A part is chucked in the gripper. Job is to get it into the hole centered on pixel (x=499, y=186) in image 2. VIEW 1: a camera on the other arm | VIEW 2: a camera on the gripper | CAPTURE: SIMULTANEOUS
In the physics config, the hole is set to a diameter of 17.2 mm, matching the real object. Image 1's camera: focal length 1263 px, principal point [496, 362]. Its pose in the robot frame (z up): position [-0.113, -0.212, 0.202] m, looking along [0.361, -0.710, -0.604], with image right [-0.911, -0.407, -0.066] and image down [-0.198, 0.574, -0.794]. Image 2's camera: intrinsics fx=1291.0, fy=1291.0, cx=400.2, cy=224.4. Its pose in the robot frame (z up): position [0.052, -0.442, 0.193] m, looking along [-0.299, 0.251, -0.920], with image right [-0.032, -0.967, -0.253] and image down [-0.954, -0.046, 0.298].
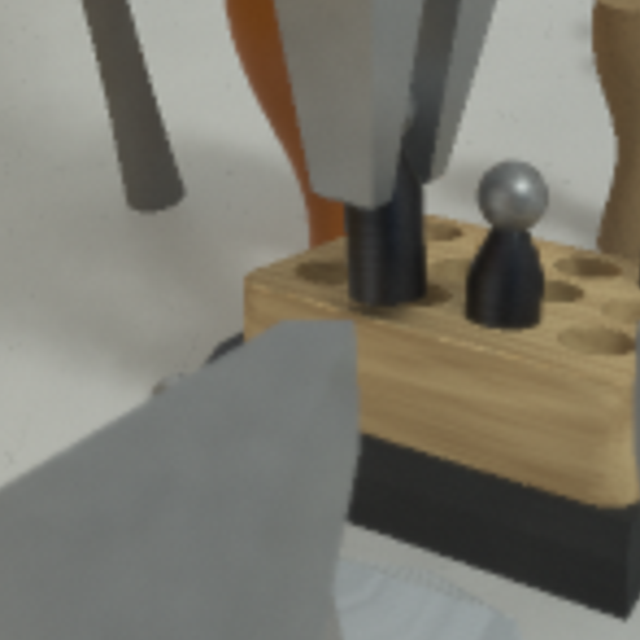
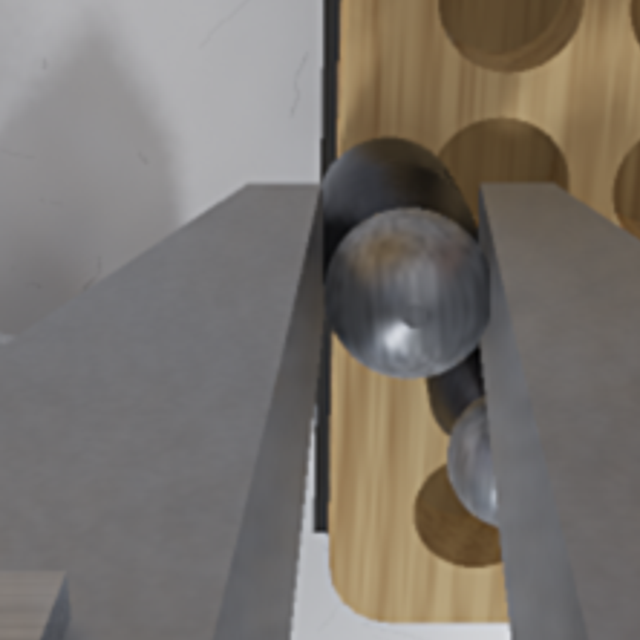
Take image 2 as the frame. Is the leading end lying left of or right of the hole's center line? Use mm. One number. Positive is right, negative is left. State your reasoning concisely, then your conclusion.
Leading end at [388, 206], hole at [499, 186]
Gap along the axis ≈ 3.4 mm
Pushed straight in, it lands at [386, 197]
Its miss has a component of 111.6 px left
Scale that way ≈ 8.24 px/mm
Offset = 111.6 / 8.24 = 13.5 mm
=> -13.5
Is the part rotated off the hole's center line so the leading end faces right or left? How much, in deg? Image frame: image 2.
2° left
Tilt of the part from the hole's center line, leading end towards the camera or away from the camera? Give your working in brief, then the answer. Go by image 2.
Leading end at [388, 206]
30 mm back along its center line: [402, 266]
If it were straight, that would be at [400, 300]
The difference has a component of 31.5 px towards the camera
At about 9.67 px/mm, that's 31.5 / 9.67 = 3.3 mm
Its tail end leans asin(3.3 / 30) = 6° that way, so its leading end points away from the camera
=> away
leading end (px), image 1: [388, 296]
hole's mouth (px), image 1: [413, 293]
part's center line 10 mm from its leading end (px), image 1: [386, 250]
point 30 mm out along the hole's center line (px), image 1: [421, 160]
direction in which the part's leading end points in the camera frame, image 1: [0.02, 0.95, 0.32]
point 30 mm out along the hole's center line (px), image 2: [536, 273]
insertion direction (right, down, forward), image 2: [-0.05, -0.32, 0.95]
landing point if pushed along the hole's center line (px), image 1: [387, 311]
